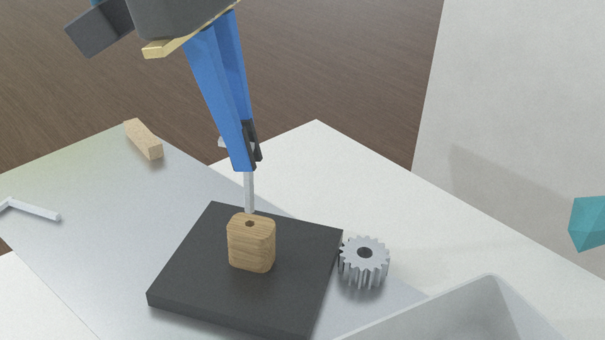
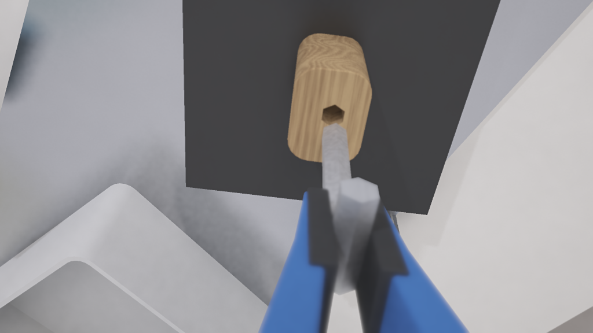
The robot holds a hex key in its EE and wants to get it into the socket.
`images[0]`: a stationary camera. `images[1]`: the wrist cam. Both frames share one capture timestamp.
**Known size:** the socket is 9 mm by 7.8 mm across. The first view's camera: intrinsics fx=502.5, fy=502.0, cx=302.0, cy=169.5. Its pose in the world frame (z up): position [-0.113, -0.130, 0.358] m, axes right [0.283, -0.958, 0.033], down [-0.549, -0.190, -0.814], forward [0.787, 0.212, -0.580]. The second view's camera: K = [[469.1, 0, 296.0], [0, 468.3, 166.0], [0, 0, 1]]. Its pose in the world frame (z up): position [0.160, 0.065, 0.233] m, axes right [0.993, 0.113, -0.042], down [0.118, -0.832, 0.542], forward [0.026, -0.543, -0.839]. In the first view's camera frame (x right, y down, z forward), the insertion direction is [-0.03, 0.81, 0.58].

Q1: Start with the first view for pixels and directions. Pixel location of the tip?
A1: (249, 211)

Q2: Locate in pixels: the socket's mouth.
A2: (249, 223)

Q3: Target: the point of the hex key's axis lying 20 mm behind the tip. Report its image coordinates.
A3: (248, 191)

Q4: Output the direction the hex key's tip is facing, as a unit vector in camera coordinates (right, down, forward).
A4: [-0.04, 0.82, 0.58]

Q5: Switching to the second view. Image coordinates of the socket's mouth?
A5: (333, 115)

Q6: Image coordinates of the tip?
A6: (334, 133)

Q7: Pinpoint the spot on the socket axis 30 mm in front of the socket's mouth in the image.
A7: (335, 160)

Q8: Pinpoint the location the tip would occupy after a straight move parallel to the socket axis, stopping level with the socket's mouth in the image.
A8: (333, 115)

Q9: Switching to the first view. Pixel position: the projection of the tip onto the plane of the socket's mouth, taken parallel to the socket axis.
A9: (249, 223)

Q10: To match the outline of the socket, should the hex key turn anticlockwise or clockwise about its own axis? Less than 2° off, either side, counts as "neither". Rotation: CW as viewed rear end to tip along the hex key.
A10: neither

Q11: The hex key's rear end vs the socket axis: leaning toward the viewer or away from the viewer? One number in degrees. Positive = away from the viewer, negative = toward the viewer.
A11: 0.1
